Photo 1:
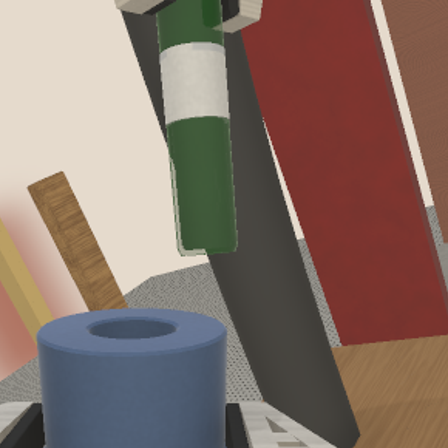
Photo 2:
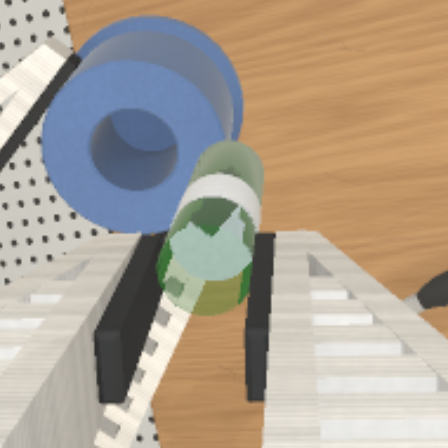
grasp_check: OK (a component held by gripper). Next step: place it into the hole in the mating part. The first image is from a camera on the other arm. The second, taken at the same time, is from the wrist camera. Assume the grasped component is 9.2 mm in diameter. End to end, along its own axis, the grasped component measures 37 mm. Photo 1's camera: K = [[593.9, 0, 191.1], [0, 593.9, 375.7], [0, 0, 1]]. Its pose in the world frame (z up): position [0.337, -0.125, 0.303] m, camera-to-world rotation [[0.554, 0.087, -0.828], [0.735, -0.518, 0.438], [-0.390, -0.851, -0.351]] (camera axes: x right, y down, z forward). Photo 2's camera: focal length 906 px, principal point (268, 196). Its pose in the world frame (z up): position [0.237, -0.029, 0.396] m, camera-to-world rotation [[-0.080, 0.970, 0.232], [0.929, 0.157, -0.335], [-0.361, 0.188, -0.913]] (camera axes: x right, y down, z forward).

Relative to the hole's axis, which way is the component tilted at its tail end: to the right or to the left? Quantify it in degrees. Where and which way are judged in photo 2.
2.5° left
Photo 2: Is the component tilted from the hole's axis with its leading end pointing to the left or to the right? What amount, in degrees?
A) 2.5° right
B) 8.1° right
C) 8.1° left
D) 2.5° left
A
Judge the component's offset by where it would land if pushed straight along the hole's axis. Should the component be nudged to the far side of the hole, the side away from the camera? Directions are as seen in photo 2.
Yes
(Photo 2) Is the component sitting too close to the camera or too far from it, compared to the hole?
Too close
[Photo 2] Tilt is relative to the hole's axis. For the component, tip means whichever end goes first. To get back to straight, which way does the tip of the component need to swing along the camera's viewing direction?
Toward the camera
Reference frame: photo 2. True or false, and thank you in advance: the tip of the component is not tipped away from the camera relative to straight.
False
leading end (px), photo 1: (208, 253)
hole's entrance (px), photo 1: (133, 327)
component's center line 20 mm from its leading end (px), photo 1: (196, 113)
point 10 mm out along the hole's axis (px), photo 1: (130, 255)
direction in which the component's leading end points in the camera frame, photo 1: [0.09, 0.97, 0.22]
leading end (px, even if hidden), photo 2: (230, 172)
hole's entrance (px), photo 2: (133, 152)
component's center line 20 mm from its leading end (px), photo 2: (219, 216)
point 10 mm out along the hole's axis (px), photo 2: (121, 178)
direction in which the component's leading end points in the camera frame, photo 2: [0.02, -0.27, 0.96]
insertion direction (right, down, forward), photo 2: [0.02, -0.40, 0.92]
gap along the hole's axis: 9.1 mm
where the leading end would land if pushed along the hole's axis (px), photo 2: (233, 148)
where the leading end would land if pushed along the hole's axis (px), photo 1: (207, 312)
